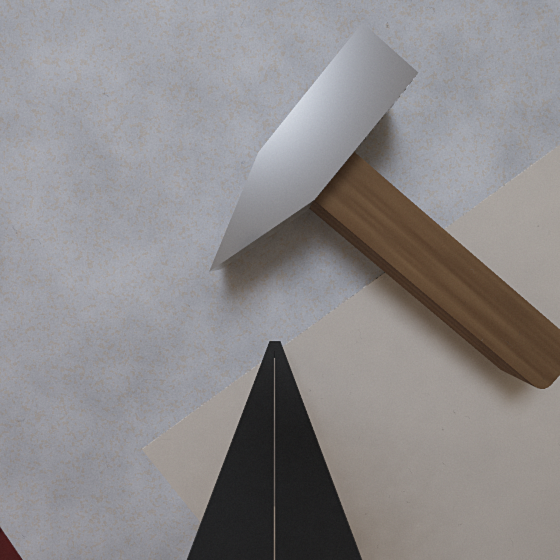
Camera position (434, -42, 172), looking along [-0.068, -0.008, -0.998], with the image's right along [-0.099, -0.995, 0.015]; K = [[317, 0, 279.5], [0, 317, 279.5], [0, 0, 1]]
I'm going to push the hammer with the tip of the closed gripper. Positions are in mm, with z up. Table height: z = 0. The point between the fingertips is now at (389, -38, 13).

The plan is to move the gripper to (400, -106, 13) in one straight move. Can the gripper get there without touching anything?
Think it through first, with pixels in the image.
Path of the gripper's tip: (274, 347) to (406, 310)
Height above the table: 13 mm to 13 mm
Nothing is in the way.
Answer: Yes.
